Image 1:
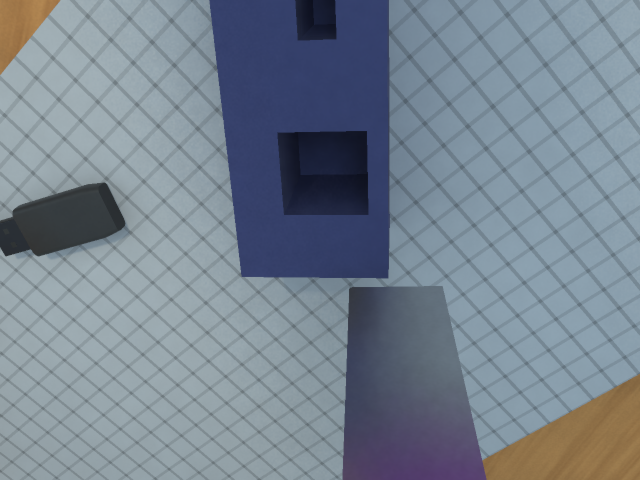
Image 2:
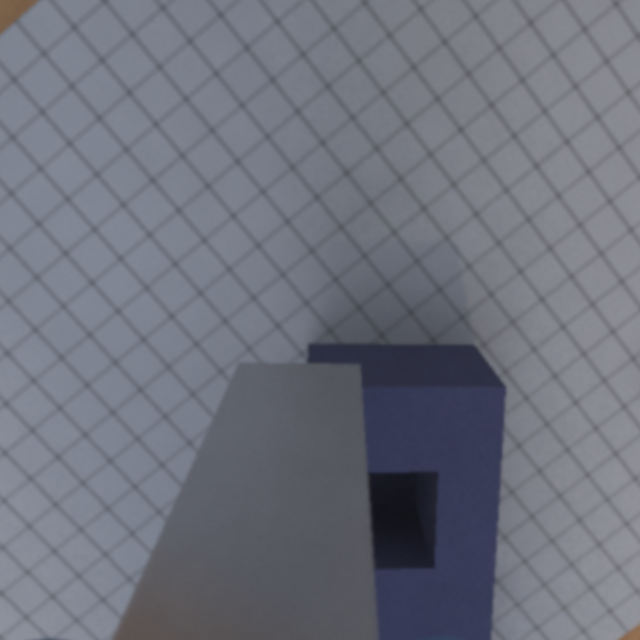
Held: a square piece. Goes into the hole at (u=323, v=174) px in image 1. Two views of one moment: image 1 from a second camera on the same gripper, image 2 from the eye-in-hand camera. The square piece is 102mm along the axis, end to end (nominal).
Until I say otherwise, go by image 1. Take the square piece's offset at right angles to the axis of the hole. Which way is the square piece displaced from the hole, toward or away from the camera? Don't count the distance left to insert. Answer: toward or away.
away
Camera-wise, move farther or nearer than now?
Nearer
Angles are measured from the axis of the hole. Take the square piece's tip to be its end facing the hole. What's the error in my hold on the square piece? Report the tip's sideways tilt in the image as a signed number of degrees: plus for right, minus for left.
-3°
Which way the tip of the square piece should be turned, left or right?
It should be turned to the right.
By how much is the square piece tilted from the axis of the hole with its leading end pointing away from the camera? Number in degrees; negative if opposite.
-1
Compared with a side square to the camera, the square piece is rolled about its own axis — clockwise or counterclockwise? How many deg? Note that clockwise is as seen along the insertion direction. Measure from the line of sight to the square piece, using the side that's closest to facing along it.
Clockwise, 4°
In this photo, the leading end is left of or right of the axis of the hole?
Right
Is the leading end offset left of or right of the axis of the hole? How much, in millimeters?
Right, 22.6 mm
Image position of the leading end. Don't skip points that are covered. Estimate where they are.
x=395, y=322
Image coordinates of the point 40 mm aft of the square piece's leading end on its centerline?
x=405, y=441
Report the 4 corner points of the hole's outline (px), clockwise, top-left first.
x=277, y=132, x=366, y=130, x=368, y=214, x=283, y=215
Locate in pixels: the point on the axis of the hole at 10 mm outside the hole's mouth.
x=319, y=188
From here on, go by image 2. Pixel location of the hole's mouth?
x=384, y=521
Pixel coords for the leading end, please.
x=299, y=419
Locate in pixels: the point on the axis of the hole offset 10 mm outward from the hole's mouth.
x=388, y=542
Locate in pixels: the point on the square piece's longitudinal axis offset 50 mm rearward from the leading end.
x=280, y=540
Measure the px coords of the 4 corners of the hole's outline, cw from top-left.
x=332, y=472, x=438, y=471, x=434, y=568, x=331, y=569
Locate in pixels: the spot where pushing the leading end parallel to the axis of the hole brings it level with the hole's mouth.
x=299, y=384
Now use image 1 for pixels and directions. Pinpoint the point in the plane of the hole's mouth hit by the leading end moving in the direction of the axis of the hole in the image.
x=395, y=280
